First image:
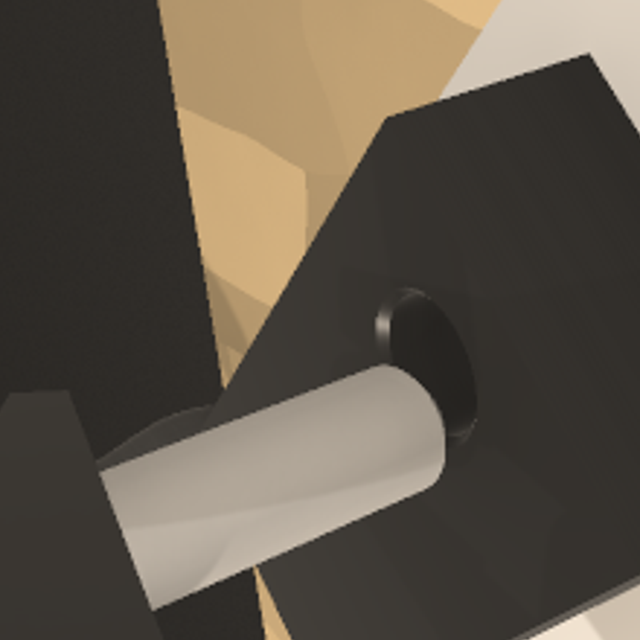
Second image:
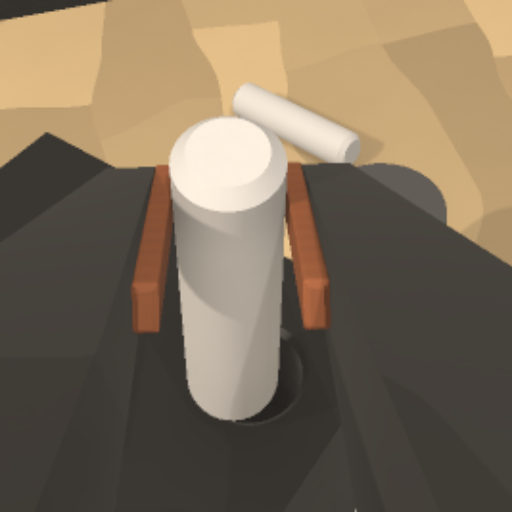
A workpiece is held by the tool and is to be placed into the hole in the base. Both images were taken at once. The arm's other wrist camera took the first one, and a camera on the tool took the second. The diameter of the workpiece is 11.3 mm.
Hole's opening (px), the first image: (424, 368)
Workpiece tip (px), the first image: (410, 423)
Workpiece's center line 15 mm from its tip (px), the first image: (273, 479)
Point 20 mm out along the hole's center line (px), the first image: (224, 443)
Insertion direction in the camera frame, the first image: [0.91, -0.34, 0.25]
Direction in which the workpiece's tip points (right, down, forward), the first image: [0.84, -0.32, 0.43]
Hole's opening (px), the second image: (251, 370)
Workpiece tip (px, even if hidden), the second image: (232, 379)
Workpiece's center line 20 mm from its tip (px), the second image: (230, 291)
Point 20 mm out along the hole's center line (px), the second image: (233, 264)
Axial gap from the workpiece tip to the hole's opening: 4.1 mm
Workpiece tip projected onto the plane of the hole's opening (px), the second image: (236, 399)
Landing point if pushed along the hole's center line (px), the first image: (450, 407)

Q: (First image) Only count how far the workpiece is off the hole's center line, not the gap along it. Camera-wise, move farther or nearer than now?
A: Farther

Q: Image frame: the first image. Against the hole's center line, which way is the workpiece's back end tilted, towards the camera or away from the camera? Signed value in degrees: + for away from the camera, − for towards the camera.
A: -11

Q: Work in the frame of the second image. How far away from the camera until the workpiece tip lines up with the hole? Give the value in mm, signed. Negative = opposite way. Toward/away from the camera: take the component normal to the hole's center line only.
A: 3.6

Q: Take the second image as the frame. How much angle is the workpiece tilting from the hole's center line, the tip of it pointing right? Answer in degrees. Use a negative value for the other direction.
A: -5

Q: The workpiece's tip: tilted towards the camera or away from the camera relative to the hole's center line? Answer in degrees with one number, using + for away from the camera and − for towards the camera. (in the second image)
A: 10

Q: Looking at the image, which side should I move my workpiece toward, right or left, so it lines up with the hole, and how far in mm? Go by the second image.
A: Right, 2.5 mm

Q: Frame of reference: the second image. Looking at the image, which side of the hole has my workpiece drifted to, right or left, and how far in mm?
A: Left, 2.5 mm
